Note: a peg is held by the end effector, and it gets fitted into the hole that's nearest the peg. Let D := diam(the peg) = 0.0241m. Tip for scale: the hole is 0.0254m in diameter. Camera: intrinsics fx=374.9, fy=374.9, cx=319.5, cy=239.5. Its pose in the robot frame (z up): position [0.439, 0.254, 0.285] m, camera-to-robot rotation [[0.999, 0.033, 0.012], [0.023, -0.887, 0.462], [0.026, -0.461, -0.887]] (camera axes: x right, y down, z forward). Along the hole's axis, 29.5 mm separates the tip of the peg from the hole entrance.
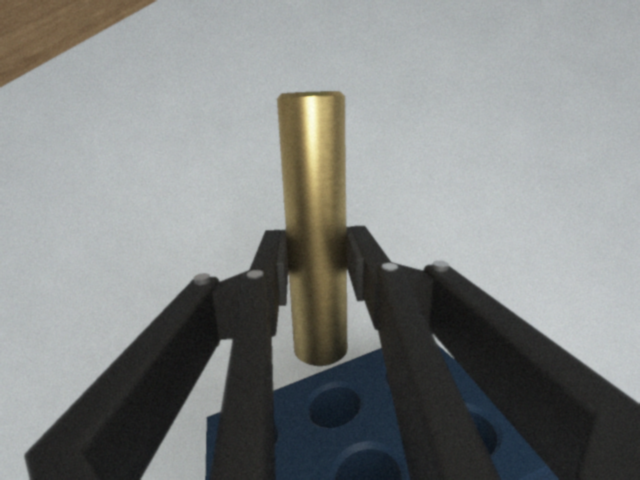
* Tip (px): (320, 351)
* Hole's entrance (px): (333, 402)
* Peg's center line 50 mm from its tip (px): (316, 247)
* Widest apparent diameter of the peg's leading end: 46 px
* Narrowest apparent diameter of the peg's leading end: 29 px
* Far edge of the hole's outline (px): (328, 385)
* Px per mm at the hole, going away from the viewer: 1.5
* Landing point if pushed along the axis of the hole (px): (335, 402)
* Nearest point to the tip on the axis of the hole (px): (318, 351)
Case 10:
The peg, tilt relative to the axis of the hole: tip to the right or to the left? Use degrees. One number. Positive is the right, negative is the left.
-11.4
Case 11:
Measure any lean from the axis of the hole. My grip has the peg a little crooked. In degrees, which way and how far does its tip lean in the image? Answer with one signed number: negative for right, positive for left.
11.4°
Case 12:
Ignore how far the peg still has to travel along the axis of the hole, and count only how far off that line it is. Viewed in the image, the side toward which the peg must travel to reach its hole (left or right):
Left
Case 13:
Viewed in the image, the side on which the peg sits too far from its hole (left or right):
Right
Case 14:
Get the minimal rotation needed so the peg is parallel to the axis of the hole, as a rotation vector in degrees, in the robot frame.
[-1, -9, 8]
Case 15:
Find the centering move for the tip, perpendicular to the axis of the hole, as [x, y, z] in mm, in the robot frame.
[-1.0, -0.2, -0.2]
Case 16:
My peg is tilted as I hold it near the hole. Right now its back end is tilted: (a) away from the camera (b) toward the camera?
b
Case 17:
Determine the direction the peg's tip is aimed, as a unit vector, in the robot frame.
[0.07, -0.67, -0.74]
